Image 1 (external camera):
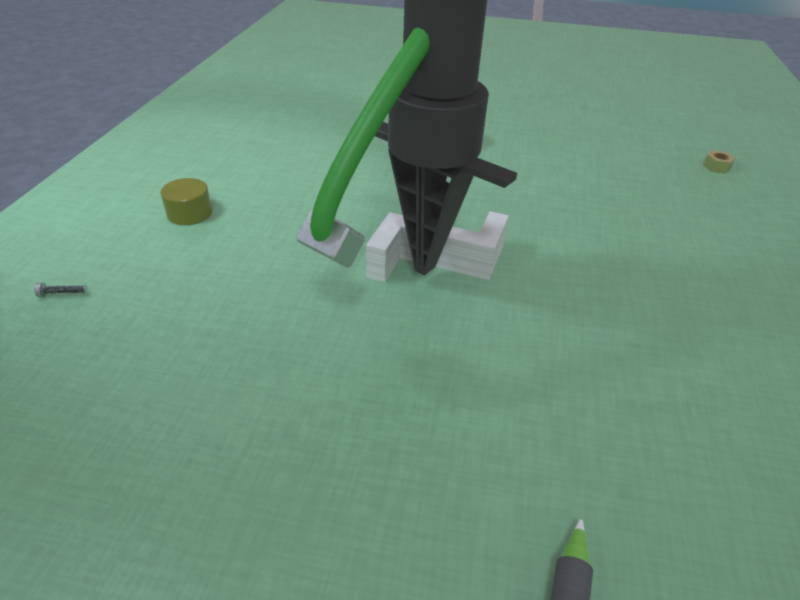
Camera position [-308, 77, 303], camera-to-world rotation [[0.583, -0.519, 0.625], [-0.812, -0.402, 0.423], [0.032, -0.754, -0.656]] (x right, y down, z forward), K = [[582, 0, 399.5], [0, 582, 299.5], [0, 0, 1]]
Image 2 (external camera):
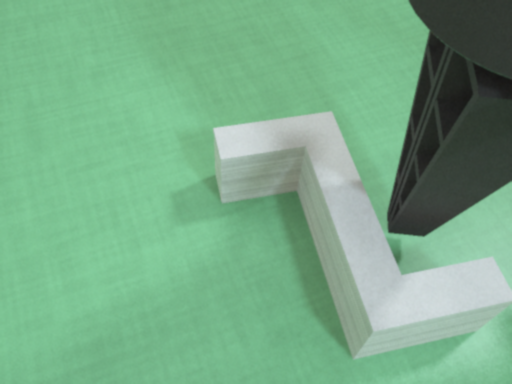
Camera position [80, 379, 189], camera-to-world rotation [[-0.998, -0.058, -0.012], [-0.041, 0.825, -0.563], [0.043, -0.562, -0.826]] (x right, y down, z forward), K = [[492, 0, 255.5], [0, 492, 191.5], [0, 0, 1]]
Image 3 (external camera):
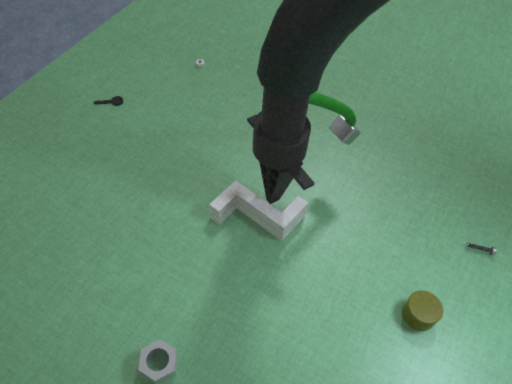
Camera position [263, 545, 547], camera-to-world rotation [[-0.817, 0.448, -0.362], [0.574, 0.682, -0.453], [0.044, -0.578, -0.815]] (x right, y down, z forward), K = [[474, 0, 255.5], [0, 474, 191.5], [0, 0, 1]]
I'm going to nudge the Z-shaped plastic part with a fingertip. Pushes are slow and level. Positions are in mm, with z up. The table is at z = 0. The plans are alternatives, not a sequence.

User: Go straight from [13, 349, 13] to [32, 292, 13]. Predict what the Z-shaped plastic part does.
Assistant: It slides along with almost no turn.

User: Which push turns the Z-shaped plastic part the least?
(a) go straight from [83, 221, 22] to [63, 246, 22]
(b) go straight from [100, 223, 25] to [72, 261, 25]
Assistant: (a)

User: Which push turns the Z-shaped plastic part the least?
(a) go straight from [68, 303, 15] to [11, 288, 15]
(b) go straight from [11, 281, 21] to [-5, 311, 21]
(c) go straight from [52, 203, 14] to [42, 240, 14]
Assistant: (c)
